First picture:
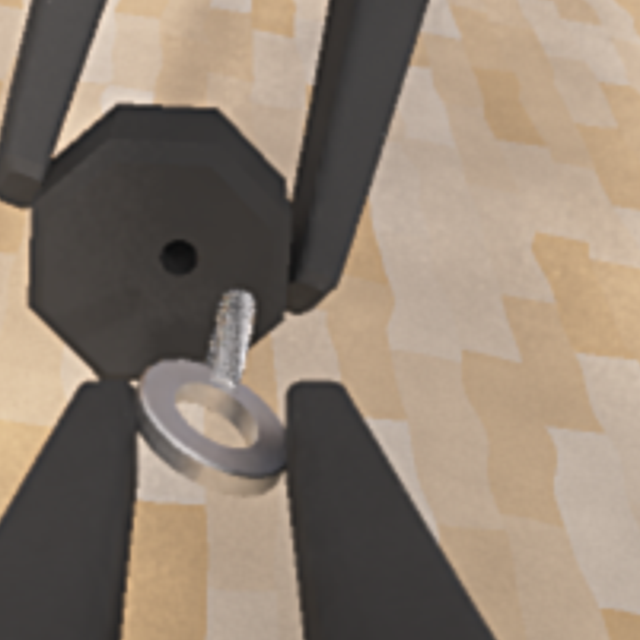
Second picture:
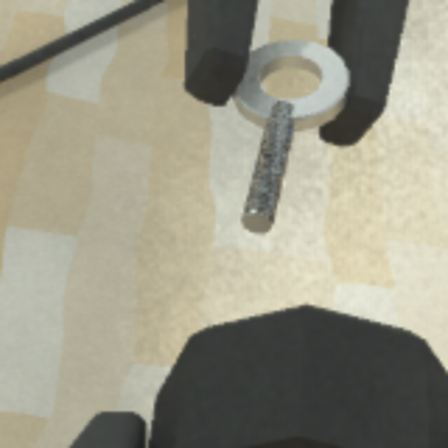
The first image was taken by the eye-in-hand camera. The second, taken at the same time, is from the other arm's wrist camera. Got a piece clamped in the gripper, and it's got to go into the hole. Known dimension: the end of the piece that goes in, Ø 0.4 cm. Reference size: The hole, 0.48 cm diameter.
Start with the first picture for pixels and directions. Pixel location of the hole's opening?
[179, 257]

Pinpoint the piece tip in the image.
[238, 305]

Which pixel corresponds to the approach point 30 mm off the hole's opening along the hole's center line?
[173, 382]

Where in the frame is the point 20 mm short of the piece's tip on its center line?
[217, 399]

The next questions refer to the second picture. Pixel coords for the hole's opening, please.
[297, 368]

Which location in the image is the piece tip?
[256, 223]

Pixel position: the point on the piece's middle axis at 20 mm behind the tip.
[285, 107]

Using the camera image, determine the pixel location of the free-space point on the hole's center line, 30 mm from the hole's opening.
[309, 160]

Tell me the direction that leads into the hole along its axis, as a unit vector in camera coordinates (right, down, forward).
[-0.05, 0.63, -0.78]

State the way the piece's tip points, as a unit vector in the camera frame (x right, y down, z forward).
[-0.16, 0.58, -0.80]

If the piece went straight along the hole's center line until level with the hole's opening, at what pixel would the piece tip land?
[245, 345]

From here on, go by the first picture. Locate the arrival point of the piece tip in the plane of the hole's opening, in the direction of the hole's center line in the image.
[235, 245]

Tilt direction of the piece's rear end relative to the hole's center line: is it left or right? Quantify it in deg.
7.0 deg left

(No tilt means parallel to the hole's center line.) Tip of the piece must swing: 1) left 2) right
1

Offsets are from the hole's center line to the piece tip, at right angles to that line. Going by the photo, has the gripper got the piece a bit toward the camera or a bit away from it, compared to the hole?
A bit toward the camera, 1.7 mm.

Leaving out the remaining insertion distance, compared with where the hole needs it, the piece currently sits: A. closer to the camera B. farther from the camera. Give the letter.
A
